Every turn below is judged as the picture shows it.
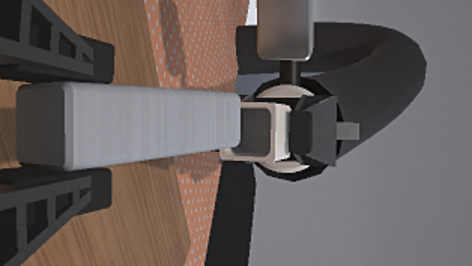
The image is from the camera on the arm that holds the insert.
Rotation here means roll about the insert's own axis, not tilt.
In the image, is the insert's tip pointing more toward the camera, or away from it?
away

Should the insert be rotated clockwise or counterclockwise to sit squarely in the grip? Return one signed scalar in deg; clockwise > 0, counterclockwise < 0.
0
